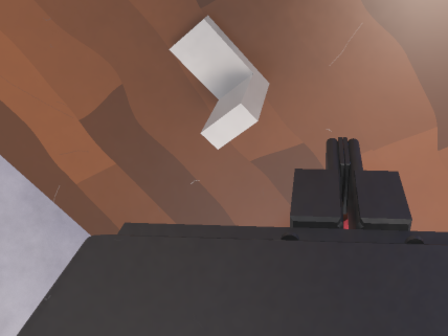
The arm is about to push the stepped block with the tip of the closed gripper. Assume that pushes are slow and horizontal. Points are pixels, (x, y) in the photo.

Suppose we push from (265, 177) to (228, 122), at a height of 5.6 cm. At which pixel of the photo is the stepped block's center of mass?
(229, 88)

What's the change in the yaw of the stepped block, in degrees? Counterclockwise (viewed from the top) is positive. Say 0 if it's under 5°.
0
